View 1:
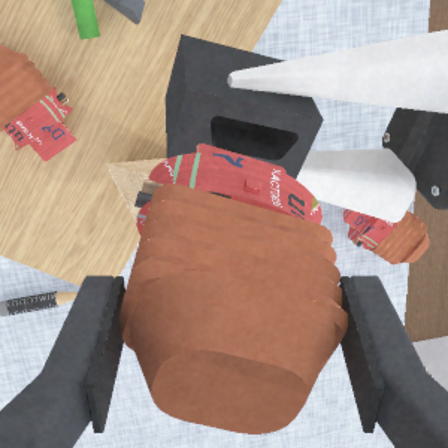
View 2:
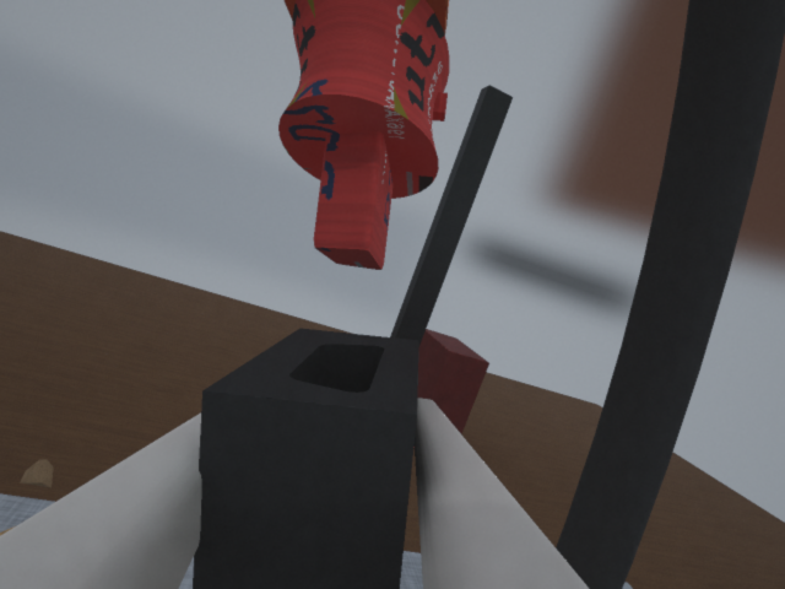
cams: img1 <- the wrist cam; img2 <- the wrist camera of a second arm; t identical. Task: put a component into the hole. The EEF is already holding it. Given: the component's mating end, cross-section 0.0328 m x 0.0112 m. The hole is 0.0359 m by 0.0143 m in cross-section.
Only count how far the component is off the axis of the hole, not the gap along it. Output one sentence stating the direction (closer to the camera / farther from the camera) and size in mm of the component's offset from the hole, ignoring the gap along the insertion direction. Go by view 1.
The component is 3.1 mm closer to the camera.

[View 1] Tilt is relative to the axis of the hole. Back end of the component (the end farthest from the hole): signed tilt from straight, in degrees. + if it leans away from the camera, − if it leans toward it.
-5°

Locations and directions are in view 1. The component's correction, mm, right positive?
7.5 mm

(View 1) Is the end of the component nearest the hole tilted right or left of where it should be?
right
